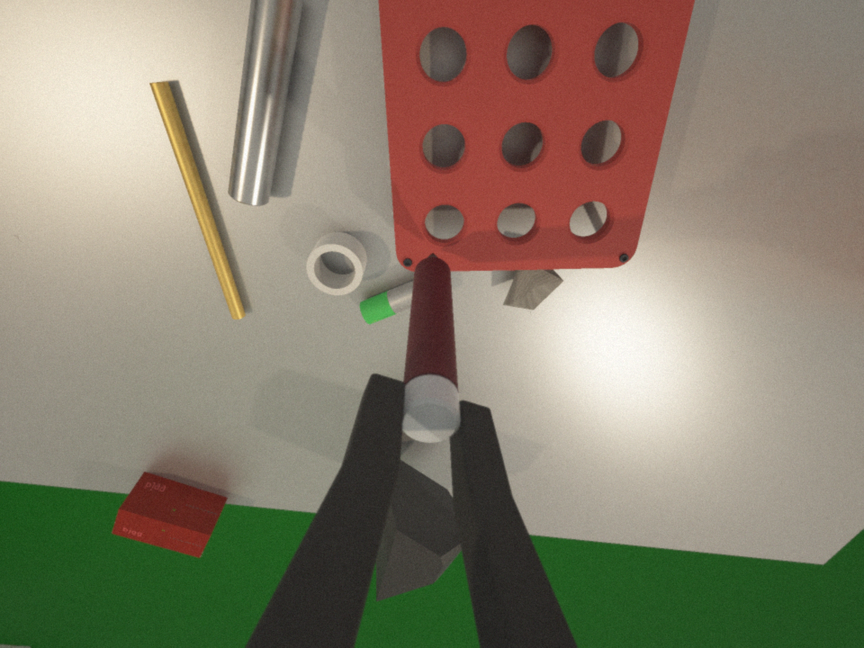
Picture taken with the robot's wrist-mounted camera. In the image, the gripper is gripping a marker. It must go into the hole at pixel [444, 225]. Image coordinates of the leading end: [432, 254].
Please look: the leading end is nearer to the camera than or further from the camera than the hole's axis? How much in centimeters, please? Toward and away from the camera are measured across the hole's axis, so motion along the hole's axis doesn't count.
1.18 cm further
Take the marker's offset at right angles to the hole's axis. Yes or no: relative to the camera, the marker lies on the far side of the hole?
Yes
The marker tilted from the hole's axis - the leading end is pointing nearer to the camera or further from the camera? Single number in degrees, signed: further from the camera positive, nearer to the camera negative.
0
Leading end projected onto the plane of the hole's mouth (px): [432, 249]
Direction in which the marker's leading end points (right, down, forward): [0.01, -0.52, 0.85]
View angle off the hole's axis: 19 deg
